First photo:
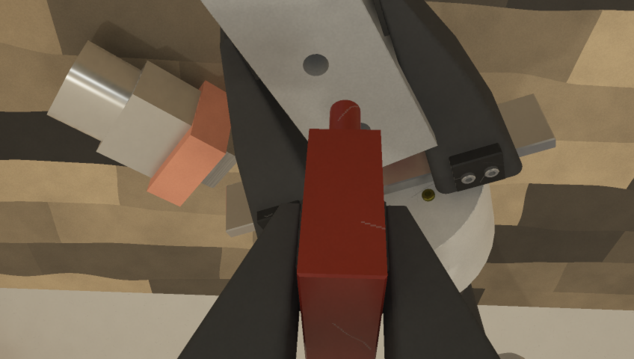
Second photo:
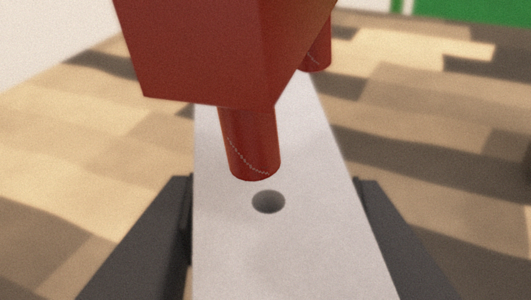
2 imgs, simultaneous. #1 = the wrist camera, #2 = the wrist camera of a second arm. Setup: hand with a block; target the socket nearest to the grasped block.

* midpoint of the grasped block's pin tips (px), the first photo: [344, 153]
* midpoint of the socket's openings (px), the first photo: [338, 100]
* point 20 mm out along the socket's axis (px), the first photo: [343, 146]
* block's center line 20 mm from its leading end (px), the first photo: [343, 217]
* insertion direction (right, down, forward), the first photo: [-0.03, -0.72, 0.70]
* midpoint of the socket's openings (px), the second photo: [277, 254]
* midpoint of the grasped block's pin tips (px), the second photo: [288, 108]
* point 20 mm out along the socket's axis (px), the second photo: [277, 174]
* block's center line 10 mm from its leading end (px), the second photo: [282, 50]
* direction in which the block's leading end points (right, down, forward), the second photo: [0.10, 0.77, 0.62]
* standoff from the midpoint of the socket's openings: 29 mm
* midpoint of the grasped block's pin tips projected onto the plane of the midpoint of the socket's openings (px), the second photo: [286, 231]
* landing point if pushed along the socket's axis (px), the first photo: [337, 83]

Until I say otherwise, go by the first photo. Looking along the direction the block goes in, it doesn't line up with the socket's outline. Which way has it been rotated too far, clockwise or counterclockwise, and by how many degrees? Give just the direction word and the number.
clockwise 27

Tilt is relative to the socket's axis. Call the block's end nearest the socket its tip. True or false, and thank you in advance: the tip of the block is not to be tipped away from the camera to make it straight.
False

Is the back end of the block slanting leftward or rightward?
It slants leftward.

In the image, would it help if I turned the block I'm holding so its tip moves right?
No

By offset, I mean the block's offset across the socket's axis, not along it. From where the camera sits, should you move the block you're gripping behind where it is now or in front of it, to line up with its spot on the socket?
Behind
